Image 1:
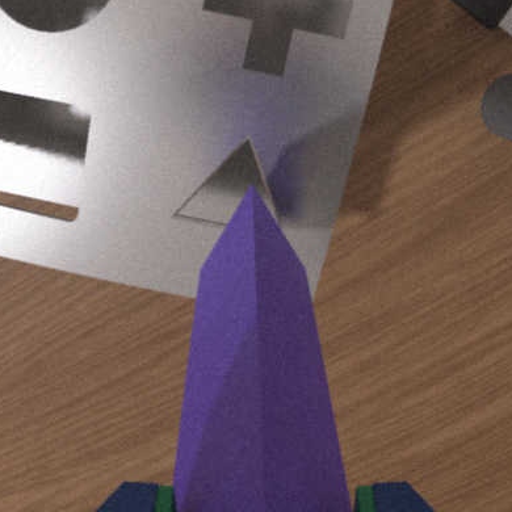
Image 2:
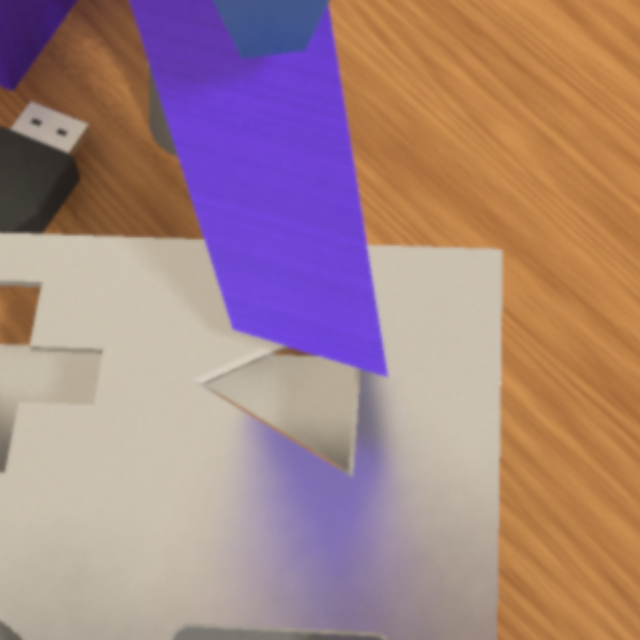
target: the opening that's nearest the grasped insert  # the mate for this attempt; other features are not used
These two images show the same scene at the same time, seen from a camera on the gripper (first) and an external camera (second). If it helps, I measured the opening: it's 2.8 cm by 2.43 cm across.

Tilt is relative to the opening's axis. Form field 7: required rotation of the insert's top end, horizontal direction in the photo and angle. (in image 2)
Right, 3°

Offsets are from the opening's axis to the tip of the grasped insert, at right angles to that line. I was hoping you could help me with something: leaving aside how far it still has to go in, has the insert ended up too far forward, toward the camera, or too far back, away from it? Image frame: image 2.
back

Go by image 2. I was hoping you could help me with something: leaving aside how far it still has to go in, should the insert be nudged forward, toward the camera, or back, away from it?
forward

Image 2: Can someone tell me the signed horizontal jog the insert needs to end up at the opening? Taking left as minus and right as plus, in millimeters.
-5.2 mm

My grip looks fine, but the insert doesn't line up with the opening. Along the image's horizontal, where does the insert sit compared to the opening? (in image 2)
To the right of it.

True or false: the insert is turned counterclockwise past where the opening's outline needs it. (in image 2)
True

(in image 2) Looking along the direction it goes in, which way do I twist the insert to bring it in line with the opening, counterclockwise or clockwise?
Twist it 12° clockwise.
